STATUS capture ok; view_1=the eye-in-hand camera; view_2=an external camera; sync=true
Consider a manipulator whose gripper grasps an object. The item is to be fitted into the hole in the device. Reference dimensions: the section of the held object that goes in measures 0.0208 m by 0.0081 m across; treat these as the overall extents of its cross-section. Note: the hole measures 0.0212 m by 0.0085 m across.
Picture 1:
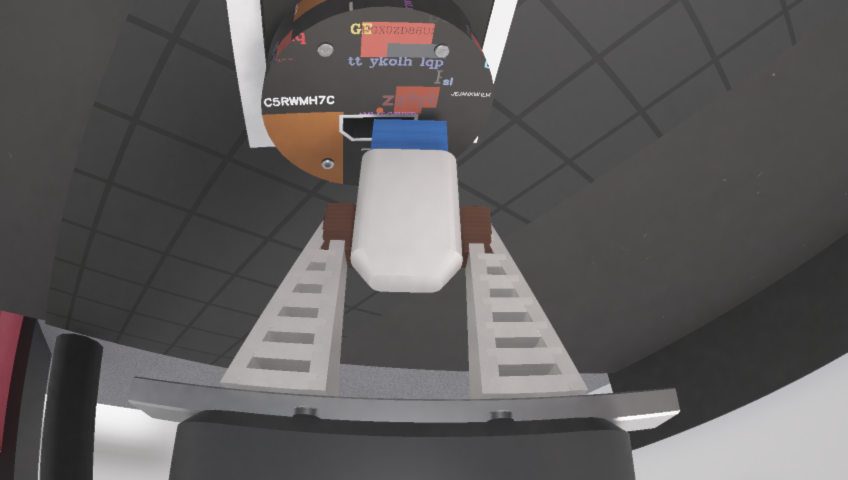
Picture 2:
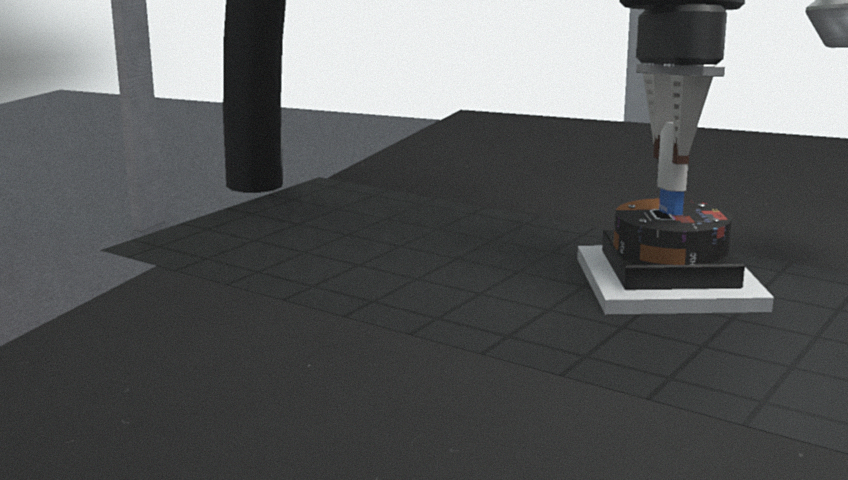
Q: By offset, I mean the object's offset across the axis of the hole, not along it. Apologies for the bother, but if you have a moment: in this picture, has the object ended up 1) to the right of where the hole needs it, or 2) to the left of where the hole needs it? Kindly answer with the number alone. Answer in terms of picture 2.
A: 1
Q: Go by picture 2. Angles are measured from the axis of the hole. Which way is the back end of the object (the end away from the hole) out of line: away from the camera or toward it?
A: Away from the camera
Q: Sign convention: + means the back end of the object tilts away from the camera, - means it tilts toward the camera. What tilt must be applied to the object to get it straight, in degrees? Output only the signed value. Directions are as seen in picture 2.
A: -9
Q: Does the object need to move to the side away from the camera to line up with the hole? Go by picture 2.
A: Yes
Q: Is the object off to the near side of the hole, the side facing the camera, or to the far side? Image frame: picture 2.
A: near
